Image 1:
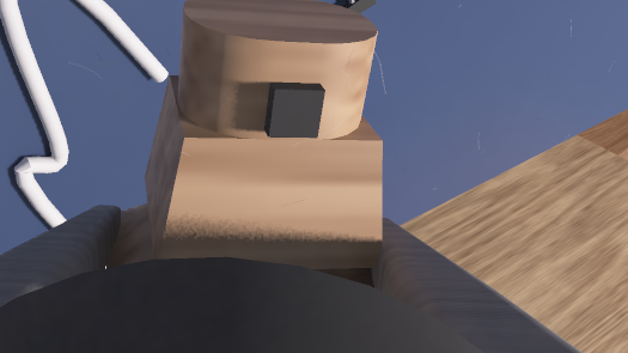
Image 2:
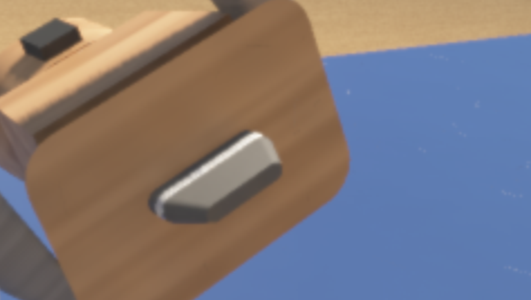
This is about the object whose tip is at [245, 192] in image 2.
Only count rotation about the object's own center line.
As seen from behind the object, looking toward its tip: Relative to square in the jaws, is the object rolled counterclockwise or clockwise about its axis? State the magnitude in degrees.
12 degrees counterclockwise
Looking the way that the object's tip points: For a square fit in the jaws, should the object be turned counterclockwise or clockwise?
Clockwise
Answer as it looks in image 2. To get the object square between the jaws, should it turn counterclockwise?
Yes
